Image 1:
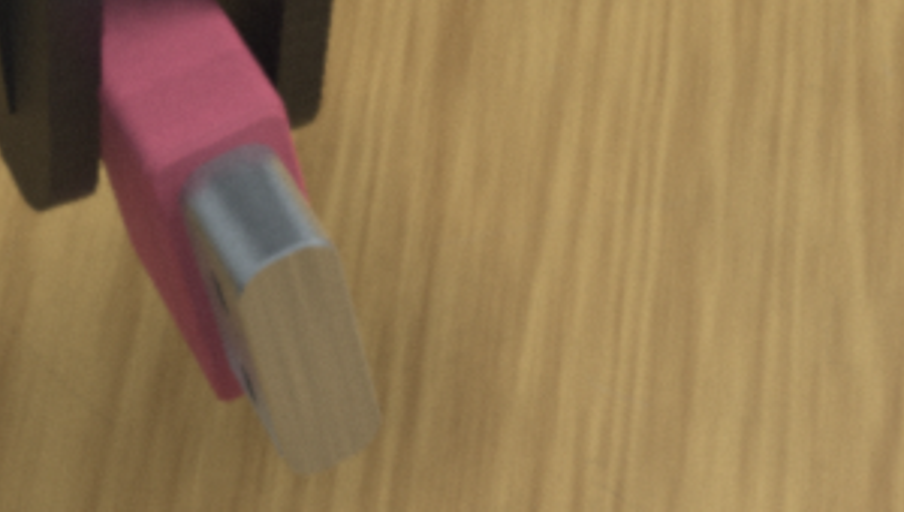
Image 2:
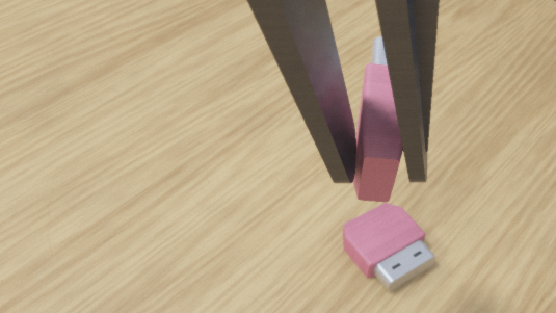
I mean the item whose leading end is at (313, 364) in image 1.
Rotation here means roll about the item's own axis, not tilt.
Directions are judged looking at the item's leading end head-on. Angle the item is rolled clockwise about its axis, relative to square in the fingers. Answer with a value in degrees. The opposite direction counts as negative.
-12
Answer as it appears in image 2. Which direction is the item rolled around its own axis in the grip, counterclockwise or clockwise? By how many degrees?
12 deg clockwise
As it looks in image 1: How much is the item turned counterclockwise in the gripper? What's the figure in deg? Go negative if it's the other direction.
12
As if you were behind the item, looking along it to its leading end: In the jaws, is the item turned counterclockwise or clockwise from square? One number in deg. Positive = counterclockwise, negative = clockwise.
-12
